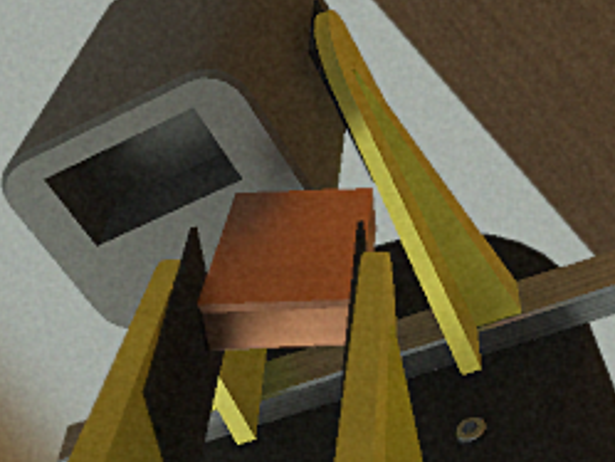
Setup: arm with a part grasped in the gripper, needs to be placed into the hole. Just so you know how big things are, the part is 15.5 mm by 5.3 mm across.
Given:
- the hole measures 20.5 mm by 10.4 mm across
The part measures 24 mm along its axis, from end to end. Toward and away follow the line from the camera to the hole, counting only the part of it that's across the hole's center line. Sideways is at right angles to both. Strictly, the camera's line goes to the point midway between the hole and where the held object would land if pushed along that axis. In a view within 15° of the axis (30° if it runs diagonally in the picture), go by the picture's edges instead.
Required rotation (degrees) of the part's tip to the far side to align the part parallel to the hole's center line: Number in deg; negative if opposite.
-2

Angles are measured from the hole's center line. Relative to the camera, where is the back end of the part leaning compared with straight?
Toward the camera

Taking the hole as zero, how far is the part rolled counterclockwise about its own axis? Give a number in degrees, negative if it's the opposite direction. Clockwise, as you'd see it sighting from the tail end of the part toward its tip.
-24

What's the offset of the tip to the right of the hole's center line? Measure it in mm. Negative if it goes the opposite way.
19

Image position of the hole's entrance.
(143, 179)

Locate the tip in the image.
(307, 208)

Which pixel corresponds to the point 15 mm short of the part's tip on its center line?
(291, 278)

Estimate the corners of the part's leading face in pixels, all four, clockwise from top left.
(241, 194), (368, 189), (371, 222), (246, 227)

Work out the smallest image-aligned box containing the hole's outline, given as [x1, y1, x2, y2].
[43, 107, 242, 246]

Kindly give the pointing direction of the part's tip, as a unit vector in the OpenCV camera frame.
[-0.01, -0.51, 0.86]

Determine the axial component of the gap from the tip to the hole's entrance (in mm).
5

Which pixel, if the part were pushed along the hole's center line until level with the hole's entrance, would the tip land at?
(310, 187)
